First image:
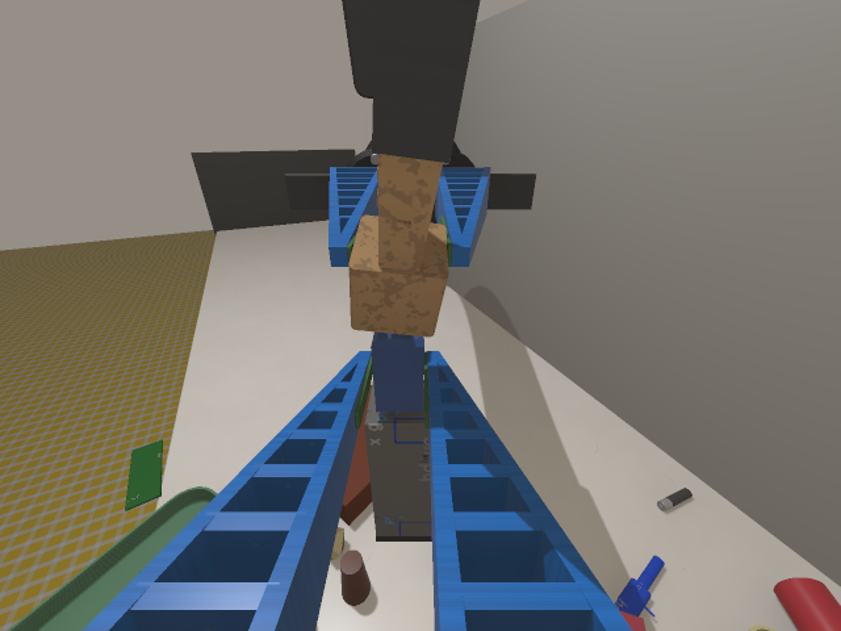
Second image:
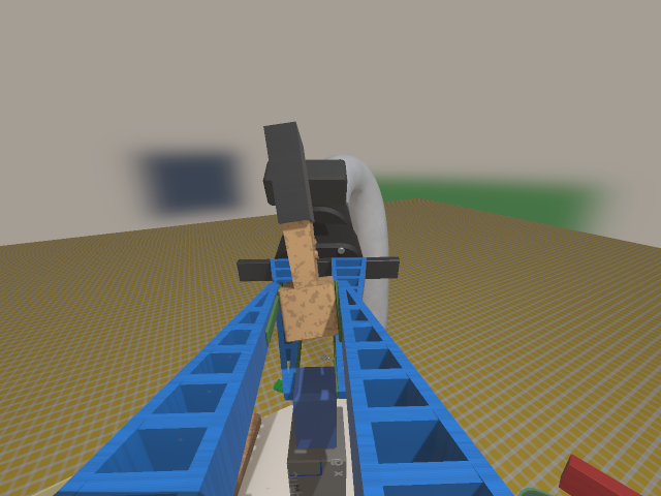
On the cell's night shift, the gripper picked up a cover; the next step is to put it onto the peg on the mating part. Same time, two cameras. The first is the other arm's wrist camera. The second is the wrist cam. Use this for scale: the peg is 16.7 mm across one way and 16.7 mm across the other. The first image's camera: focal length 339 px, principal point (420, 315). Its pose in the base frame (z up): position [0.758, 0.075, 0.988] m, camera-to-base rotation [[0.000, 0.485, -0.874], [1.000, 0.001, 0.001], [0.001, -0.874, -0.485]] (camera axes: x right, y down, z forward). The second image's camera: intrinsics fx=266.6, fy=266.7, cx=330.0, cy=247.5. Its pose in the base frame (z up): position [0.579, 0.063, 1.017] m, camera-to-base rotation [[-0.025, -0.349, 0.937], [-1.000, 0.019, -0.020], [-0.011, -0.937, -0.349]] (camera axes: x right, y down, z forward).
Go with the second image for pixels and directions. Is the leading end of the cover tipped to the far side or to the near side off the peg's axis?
Near side
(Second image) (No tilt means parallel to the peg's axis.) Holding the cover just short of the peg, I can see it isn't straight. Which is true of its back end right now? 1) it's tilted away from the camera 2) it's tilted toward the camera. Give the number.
1
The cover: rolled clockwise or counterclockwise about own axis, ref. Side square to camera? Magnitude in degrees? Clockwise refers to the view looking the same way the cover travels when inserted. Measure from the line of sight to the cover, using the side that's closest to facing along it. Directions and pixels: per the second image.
Clockwise, 6°
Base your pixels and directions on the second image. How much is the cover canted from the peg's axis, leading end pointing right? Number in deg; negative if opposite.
6
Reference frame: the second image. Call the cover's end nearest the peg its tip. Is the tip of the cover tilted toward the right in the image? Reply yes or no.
yes
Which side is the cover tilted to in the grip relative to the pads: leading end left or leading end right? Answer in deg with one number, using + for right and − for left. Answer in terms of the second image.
7
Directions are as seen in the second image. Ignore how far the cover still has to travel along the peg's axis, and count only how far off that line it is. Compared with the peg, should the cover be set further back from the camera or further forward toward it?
Further forward
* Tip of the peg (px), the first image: (398, 328)
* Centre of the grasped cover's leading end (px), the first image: (395, 304)
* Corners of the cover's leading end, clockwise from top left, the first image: (361, 274), (433, 282), (434, 338), (349, 330)
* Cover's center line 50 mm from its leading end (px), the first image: (416, 100)
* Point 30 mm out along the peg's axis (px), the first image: (395, 239)
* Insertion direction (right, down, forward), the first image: [0.00, 0.88, 0.47]
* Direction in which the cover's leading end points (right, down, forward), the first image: [-0.13, 0.68, 0.73]
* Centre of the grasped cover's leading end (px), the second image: (314, 329)
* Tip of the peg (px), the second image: (315, 379)
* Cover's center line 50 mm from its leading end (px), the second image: (297, 213)
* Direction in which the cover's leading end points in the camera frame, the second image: [0.14, 0.99, 0.05]
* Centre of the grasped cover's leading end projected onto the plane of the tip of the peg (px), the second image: (315, 356)
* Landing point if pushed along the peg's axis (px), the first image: (397, 349)
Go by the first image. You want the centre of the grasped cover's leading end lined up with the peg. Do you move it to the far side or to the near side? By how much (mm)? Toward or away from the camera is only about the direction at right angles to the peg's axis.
Far side, 12.4 mm
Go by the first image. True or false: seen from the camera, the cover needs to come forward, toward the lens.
False
